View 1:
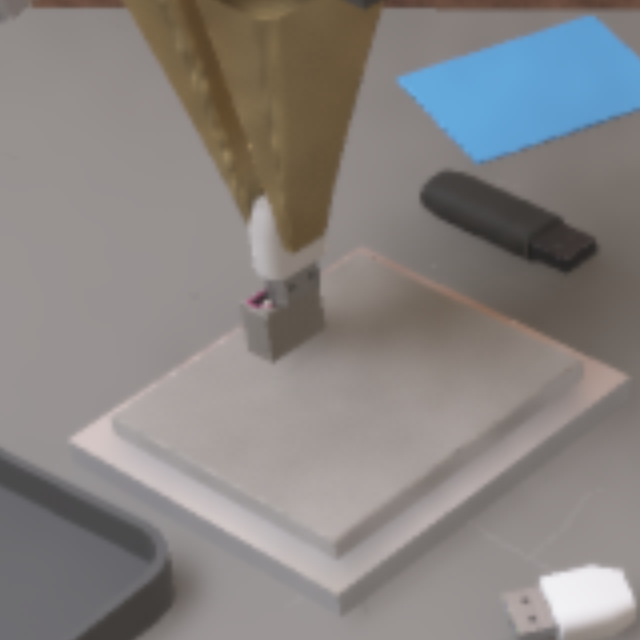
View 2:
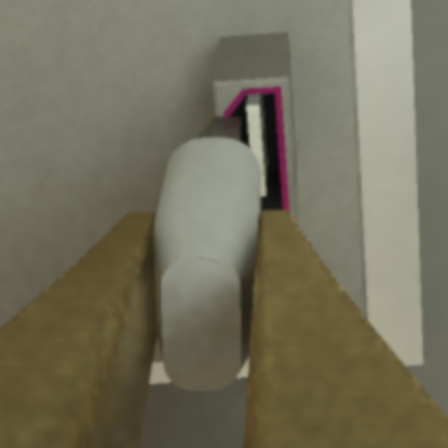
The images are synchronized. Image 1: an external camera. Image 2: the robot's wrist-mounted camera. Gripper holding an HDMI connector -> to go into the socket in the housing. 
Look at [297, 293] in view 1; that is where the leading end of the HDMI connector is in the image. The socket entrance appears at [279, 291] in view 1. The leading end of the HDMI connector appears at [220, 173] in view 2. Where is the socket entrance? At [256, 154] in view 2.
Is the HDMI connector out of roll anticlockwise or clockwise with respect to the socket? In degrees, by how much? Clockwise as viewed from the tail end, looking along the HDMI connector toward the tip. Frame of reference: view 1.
3° clockwise

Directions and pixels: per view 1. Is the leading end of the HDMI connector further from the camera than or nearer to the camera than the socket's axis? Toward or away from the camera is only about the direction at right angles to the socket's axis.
nearer
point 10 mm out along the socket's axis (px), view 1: [273, 255]
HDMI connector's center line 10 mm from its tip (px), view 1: [291, 257]
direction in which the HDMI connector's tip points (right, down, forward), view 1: [0.05, 0.67, 0.74]
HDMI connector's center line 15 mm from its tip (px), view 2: [210, 249]
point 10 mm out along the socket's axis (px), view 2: [253, 202]
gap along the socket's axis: 0 mm
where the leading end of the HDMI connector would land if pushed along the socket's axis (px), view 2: [220, 172]
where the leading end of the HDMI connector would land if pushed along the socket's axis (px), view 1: [297, 293]

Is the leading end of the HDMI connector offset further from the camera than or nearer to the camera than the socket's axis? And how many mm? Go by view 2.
3 mm further
